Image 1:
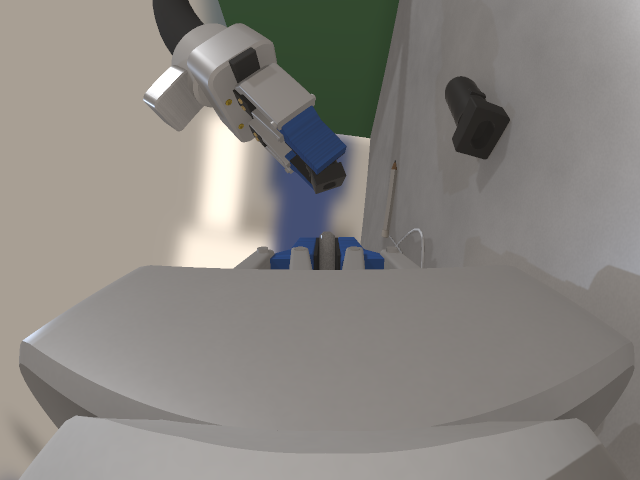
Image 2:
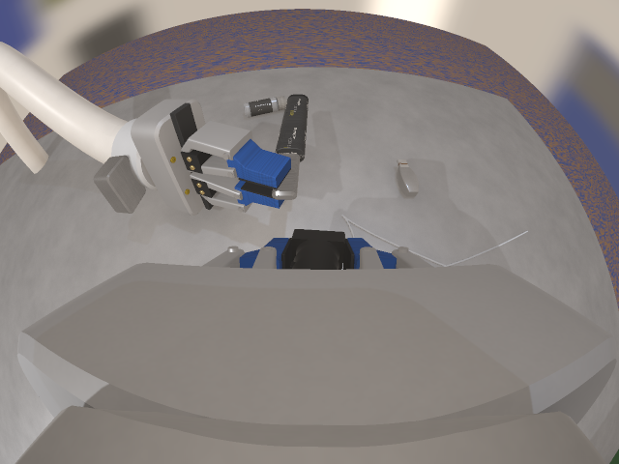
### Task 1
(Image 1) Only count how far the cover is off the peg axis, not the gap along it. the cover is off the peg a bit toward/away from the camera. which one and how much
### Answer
away, 22.5 mm

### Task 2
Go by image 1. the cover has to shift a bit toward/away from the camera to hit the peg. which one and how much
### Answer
toward, 22.5 mm

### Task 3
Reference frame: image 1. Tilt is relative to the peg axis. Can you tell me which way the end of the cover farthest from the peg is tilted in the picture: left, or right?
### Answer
Left

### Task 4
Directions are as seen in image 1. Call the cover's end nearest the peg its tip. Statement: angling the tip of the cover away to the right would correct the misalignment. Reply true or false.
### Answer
false

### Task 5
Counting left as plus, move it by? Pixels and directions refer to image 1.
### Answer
1.8 mm

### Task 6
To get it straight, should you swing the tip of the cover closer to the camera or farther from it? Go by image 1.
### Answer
closer

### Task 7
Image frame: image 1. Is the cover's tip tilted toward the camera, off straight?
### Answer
No.

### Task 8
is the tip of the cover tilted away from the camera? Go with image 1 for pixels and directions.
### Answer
yes
